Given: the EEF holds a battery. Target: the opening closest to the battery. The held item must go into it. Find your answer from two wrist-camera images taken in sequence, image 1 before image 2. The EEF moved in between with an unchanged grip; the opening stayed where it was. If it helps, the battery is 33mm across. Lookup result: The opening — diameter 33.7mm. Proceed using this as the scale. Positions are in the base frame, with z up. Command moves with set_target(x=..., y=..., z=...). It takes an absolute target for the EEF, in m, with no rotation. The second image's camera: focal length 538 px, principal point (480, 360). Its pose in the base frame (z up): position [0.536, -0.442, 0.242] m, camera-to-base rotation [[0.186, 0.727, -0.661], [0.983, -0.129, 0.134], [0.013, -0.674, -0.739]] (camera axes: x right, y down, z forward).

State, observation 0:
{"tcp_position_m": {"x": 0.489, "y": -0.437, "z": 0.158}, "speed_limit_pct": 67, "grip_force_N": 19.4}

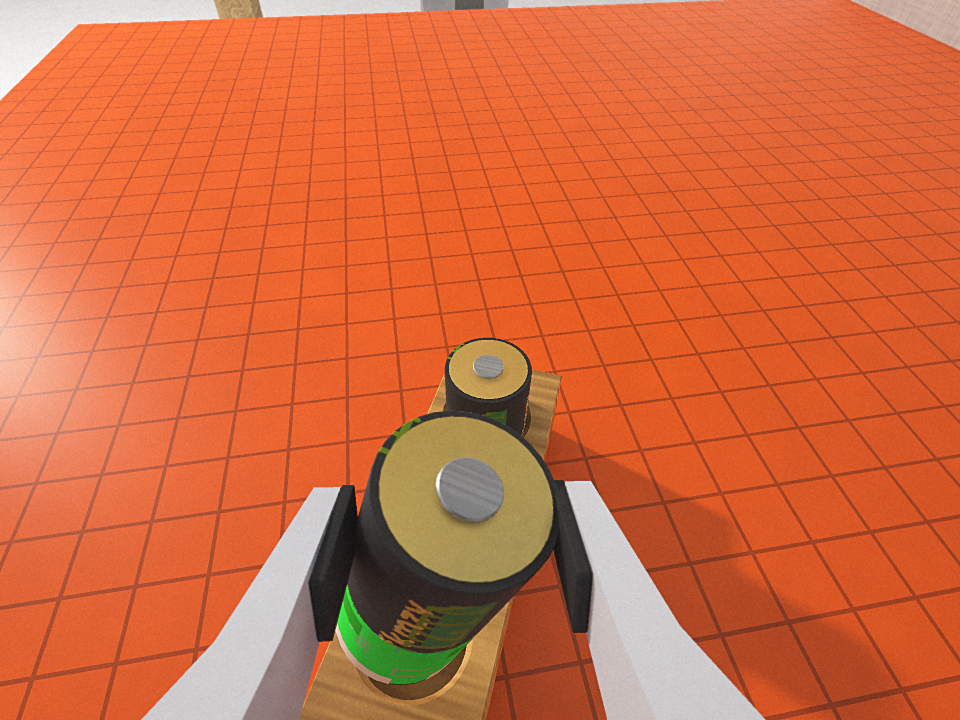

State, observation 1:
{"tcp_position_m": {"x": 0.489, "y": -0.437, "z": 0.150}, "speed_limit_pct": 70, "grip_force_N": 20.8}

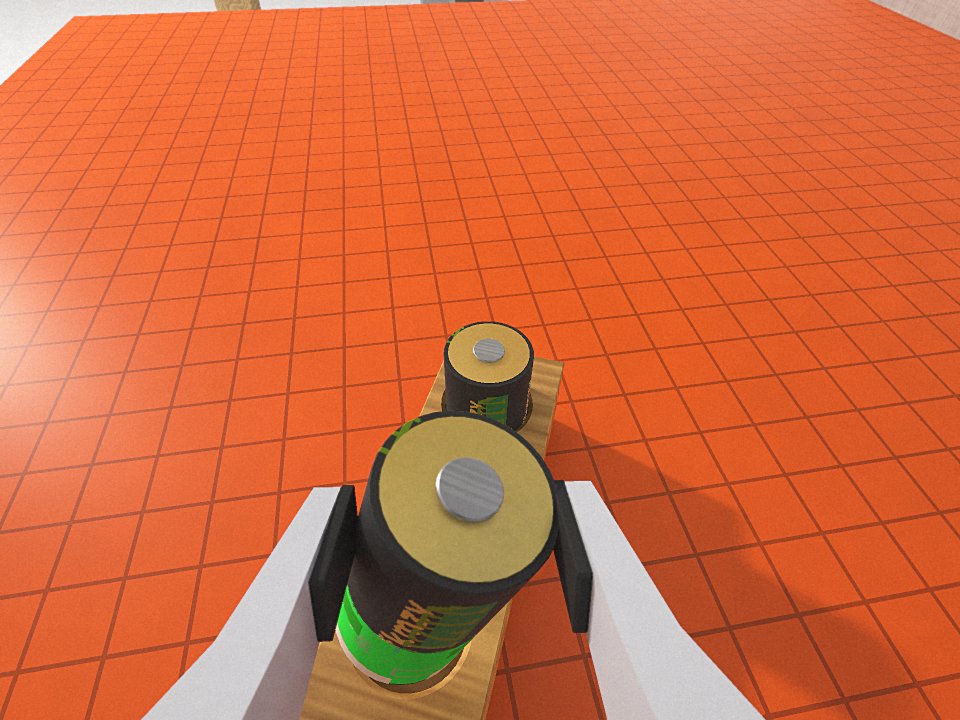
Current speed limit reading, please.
70%

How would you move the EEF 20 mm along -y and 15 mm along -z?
set_target(x=0.489, y=-0.457, z=0.135)

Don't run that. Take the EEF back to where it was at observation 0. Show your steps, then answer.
Now at {"x": 0.489, "y": -0.437, "z": 0.150}
Move by {"x": 0.000, "y": 0.000, "z": 0.008}
x: 0.489 + 0.000 = 0.489
y: -0.437 + 0.000 = -0.437
z: 0.150 + 0.008 = 0.158
So: set_target(x=0.489, y=-0.437, z=0.158)
